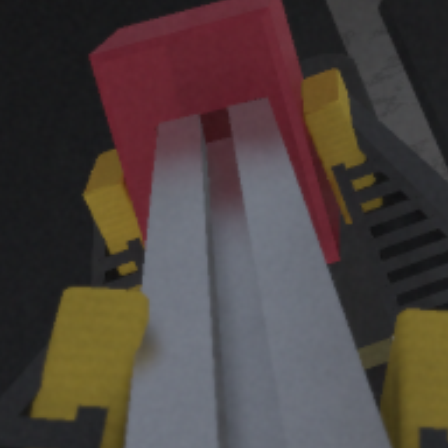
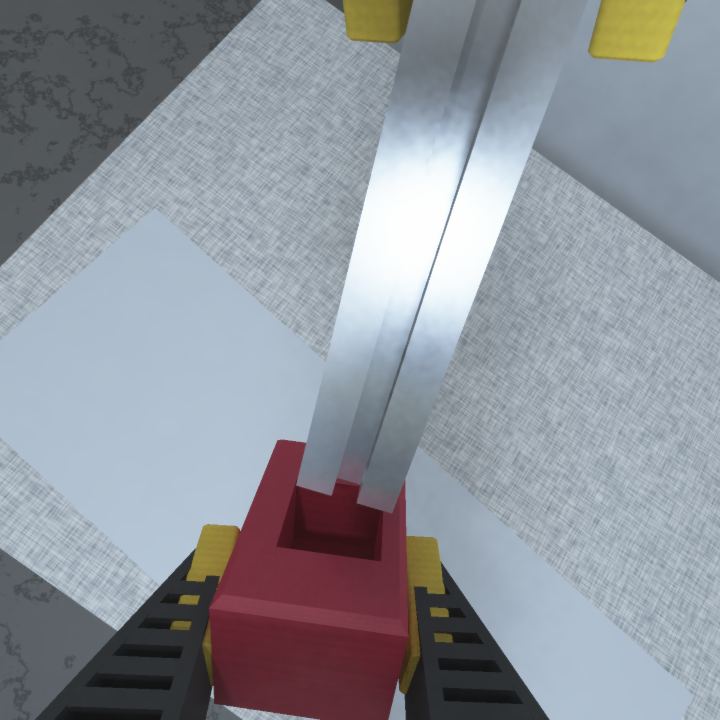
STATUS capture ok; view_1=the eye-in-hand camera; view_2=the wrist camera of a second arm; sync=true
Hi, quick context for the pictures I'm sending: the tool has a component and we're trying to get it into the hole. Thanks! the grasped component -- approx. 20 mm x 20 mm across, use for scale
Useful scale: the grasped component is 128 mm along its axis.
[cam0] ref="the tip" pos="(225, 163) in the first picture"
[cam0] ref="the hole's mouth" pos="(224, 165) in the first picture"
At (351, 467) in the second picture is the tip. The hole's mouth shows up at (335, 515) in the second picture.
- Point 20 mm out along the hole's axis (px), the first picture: (212, 199)
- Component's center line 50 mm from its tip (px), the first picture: (238, 263)
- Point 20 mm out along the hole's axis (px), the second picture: (343, 442)
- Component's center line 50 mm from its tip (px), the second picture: (419, 246)
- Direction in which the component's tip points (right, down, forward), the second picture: [-0.24, 0.86, 0.45]
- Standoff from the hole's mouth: 11.2 mm
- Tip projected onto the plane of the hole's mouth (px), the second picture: (346, 506)
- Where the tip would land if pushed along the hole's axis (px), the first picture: (231, 145)
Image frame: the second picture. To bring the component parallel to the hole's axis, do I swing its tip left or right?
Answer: Right
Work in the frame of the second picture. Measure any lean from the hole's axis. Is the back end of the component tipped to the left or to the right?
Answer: right
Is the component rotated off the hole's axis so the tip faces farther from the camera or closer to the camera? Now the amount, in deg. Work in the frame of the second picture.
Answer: Farther, 1 deg
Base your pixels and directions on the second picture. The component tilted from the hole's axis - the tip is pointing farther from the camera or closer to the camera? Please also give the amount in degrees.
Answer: Farther, 1 deg
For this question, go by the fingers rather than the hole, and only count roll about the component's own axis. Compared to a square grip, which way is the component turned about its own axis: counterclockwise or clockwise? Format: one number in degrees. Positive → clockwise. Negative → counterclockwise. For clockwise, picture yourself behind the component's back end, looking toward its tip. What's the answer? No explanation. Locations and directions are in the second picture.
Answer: -17
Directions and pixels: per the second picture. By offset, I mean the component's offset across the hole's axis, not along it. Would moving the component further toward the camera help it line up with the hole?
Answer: Yes
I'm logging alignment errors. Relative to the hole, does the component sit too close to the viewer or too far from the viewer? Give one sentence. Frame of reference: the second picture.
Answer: It sits too far from the viewer.
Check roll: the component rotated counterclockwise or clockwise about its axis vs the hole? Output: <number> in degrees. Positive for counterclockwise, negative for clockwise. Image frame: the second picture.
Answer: -3
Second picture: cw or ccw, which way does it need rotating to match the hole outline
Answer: ccw
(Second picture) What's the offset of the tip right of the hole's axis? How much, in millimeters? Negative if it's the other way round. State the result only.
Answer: 2.4
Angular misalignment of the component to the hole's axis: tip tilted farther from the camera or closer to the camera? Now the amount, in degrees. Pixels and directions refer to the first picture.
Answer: Farther, 4 deg
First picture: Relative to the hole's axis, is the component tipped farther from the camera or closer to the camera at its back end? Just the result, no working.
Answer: Closer
